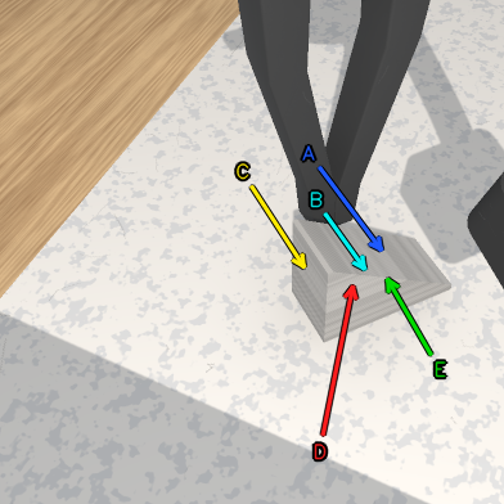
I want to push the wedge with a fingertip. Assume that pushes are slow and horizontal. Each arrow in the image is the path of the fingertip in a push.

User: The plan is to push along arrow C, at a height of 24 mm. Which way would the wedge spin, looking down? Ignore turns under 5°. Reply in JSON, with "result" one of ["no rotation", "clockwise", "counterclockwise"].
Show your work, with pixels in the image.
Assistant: The push goes from [251, 186] to [303, 266].
In the image, it goes mostly down.
The center of mass is at [355, 275]. Projected to the push's height, it's at [357, 259].
The push's line passes left of the center of mass.
Pushing down, left of the center of mass, turns it counterclockwise.
Answer: {"result": "counterclockwise"}
